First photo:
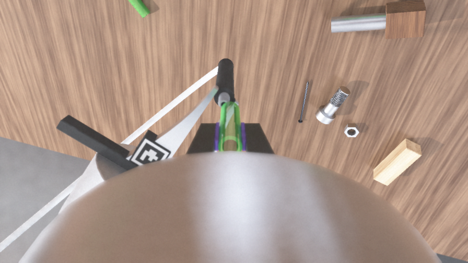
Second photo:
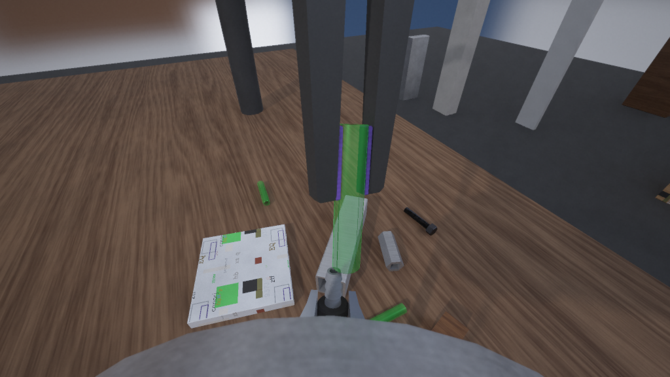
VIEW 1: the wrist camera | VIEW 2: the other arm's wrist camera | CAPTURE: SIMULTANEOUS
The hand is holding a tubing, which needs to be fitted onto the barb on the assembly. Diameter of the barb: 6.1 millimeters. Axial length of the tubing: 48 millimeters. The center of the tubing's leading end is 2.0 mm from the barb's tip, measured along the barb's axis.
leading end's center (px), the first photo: (230, 110)
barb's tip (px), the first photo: (223, 104)
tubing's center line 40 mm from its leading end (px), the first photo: (230, 139)
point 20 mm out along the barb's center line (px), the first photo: (223, 117)
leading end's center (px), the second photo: (345, 266)
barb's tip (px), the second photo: (333, 270)
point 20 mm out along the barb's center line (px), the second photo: (335, 217)
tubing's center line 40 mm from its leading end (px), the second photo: (351, 150)
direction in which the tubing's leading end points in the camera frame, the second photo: [-0.03, 0.96, 0.27]
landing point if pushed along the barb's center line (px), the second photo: (345, 271)
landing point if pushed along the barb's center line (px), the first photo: (230, 109)

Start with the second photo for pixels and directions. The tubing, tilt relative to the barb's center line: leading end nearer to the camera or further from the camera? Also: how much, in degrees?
0.0°

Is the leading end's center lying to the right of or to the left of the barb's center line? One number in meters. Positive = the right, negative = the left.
0.0041

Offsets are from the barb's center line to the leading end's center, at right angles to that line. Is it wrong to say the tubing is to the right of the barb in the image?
No

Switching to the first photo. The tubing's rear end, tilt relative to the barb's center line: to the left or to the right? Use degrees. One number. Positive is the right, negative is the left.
0.0
